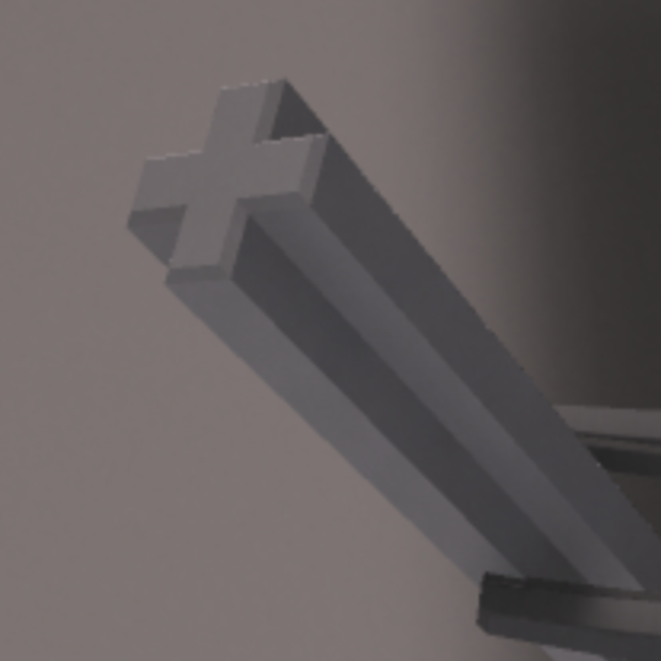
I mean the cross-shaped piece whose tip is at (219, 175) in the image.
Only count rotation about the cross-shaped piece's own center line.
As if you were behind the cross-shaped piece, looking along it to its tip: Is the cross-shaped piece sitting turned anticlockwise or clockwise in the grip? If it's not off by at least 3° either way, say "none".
Anticlockwise
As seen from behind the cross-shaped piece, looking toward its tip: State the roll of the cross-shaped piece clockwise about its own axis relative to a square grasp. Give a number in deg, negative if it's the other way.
-15
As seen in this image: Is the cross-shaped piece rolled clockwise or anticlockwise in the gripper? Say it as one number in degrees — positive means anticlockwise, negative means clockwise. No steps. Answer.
-15
